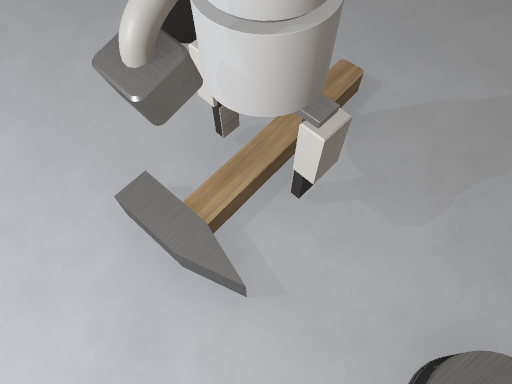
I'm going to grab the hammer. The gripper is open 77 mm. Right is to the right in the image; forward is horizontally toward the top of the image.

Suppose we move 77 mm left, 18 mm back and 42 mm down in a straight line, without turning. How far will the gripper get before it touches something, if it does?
About 30 mm
